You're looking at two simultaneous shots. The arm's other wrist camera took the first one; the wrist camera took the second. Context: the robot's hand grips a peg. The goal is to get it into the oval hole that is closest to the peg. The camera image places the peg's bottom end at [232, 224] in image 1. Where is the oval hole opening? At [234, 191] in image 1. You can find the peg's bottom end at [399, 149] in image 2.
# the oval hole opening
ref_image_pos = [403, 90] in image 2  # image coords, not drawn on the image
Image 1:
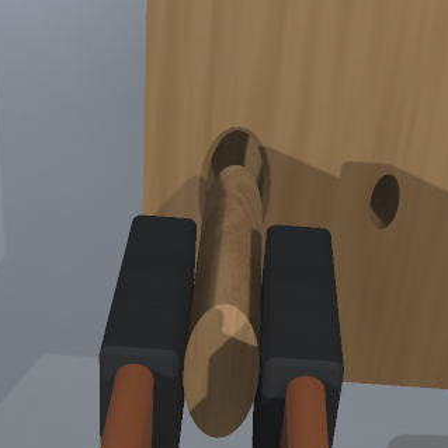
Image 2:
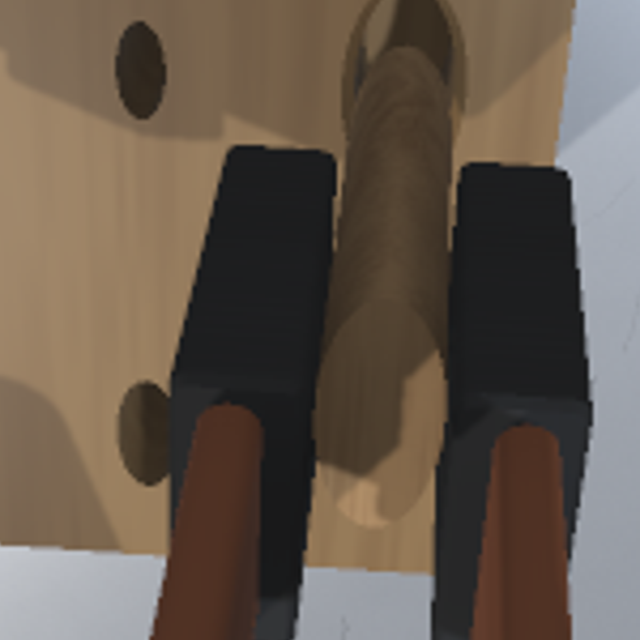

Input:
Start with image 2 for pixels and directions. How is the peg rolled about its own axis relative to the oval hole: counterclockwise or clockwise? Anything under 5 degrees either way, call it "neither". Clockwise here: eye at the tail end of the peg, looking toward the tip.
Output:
neither
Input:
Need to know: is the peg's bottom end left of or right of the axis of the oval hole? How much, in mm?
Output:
0 mm
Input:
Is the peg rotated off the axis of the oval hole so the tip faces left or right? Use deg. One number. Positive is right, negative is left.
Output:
0
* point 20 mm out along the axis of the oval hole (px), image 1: [228, 275]
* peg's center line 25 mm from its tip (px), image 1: [222, 347]
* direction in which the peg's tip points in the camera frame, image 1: [0.02, -0.47, 0.88]
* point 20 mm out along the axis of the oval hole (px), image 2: [393, 237]
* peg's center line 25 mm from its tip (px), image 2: [383, 371]
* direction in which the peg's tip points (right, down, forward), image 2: [0.03, -0.49, 0.87]
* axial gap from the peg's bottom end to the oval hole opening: 9 mm
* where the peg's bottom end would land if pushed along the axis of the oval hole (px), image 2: [403, 91]
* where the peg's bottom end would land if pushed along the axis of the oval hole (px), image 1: [234, 191]
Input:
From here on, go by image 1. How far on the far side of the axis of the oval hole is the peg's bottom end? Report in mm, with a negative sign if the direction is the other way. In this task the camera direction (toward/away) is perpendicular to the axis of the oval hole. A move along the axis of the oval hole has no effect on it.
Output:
0
